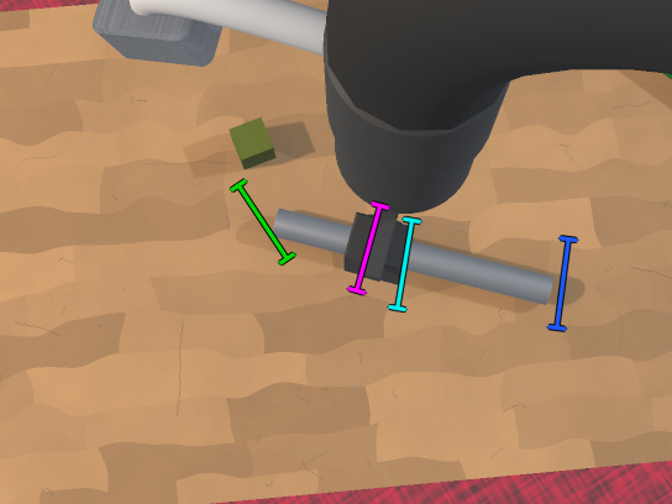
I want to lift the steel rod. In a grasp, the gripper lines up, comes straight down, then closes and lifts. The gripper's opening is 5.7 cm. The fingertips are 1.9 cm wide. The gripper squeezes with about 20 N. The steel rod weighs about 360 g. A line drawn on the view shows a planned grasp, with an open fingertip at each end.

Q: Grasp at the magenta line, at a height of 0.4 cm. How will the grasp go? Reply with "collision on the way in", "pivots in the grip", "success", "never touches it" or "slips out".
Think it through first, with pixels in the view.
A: Open fingertips: (356, 290) and (380, 205)
Way in: clear.
The fingers overlap it by 1.4 cm from their tips.
Width at the pads: 1.7 cm
Once gripped, the pads press on it head-on.
Weight: about 360 g
Center of mass: (411, 256), 2.8 cm horizontally from the middle of where it's gripped
The pads can hold that.
Answer: success
